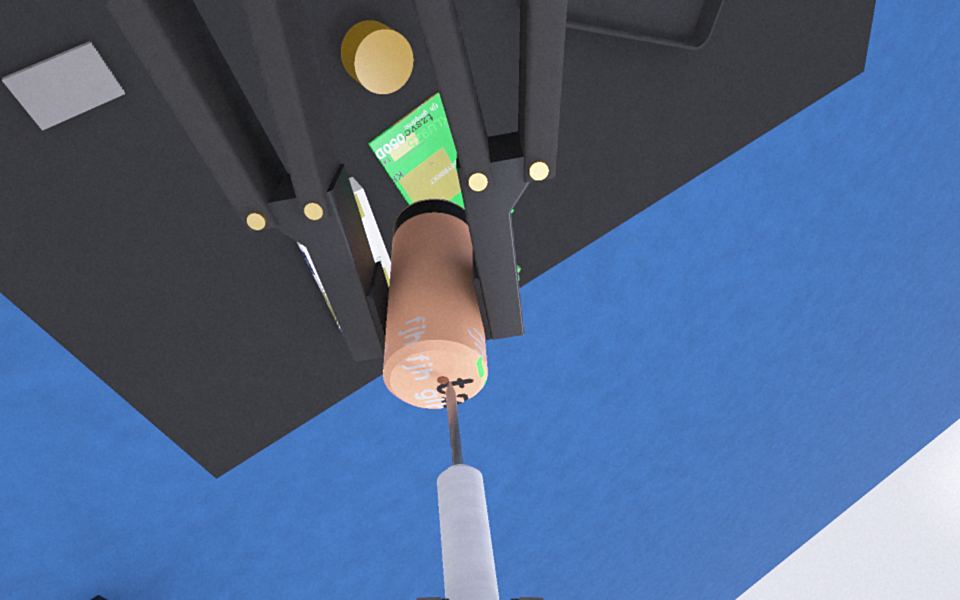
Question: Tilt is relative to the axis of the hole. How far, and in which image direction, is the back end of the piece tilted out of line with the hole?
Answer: 3.2° to the right

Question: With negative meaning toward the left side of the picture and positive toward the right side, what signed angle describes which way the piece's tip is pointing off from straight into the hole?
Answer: -3.2°

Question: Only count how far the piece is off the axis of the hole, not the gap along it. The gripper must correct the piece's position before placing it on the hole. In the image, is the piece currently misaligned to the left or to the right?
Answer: To the right

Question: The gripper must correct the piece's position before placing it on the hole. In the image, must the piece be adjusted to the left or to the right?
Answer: To the left

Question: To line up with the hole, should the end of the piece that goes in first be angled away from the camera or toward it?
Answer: toward

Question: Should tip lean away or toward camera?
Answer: toward
